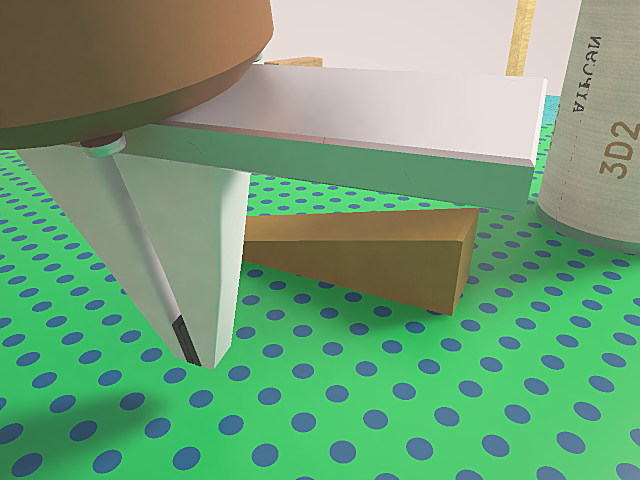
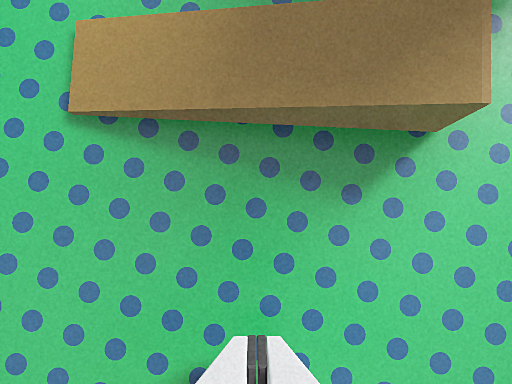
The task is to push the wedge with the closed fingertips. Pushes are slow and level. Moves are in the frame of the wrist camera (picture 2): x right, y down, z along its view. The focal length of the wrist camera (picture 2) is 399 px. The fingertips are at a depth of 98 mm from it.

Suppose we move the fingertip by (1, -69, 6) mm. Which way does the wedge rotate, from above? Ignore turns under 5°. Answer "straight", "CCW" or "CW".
CW
